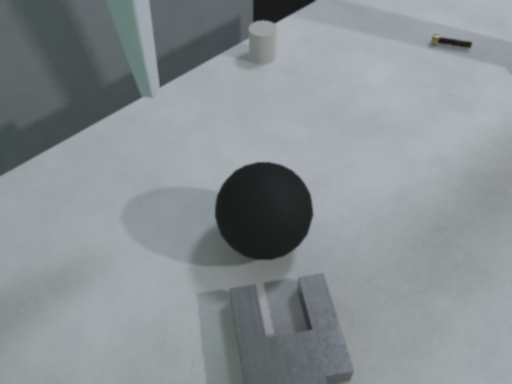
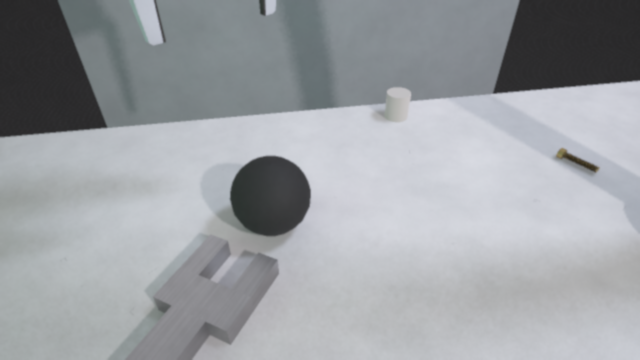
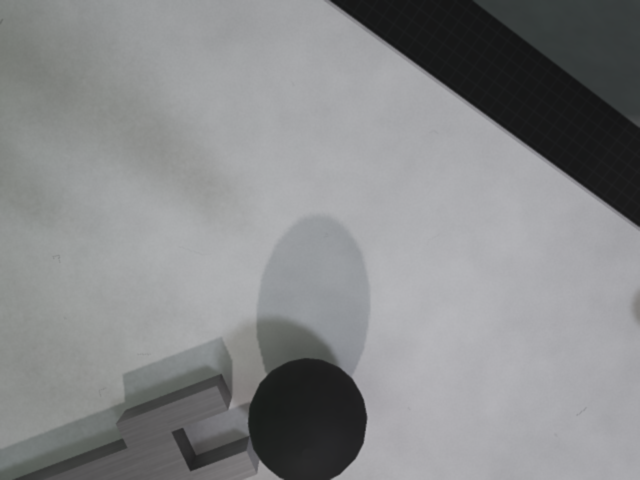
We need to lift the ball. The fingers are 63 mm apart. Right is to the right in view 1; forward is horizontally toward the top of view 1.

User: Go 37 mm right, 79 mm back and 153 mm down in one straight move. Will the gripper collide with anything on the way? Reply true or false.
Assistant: true
